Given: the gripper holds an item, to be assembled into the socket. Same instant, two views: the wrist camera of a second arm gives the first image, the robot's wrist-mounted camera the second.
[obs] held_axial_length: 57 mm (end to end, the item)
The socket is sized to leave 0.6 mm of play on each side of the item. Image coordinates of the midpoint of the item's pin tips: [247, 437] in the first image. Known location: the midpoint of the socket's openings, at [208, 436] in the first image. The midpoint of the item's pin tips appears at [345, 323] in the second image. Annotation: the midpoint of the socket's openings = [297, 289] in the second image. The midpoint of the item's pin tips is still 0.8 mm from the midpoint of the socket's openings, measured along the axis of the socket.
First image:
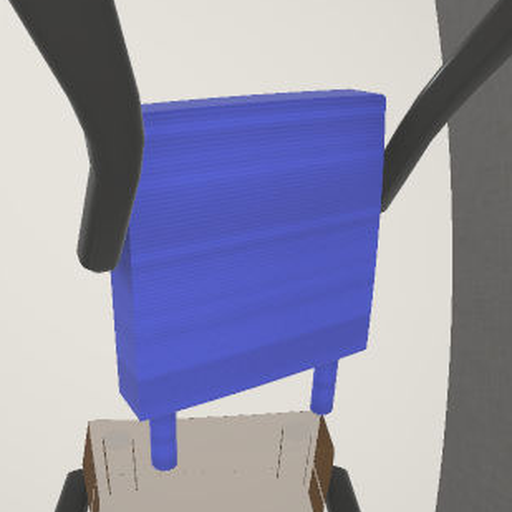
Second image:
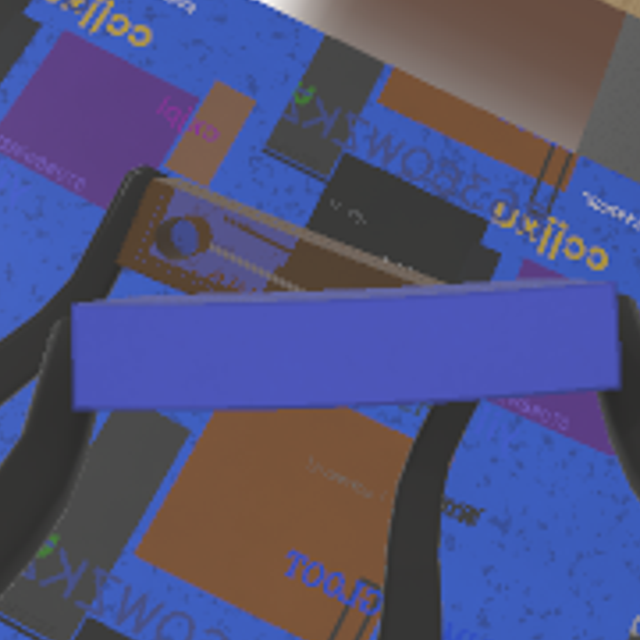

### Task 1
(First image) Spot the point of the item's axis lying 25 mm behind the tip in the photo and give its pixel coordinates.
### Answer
[253, 309]
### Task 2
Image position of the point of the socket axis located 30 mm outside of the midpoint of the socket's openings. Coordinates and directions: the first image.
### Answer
[208, 287]
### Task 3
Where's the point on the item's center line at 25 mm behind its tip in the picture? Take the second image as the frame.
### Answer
[345, 333]
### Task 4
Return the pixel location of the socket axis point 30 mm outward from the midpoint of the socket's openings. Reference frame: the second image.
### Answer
[277, 313]
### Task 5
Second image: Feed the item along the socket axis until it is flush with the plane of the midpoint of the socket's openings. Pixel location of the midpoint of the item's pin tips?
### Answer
[345, 322]
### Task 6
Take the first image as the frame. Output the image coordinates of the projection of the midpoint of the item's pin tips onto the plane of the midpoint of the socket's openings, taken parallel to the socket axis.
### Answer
[247, 440]
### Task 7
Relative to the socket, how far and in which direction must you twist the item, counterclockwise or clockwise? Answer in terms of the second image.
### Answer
Twist it 24° clockwise.
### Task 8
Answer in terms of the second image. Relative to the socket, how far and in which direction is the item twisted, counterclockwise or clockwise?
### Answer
It's twisted 24° counterclockwise.
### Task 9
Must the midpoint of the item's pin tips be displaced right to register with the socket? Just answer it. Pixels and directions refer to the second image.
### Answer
No
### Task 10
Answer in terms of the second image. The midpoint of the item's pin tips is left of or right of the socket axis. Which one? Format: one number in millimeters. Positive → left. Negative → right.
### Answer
-5.7
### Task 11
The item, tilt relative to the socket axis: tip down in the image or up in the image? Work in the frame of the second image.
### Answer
Down
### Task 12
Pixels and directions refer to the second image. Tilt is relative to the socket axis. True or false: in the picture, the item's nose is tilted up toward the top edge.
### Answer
False
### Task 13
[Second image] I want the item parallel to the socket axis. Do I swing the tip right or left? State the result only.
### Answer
Right
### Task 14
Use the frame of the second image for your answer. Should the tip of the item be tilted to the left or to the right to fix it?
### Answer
The tip should be tilted to the right.
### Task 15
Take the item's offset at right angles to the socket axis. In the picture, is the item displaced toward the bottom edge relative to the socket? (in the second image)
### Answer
Yes
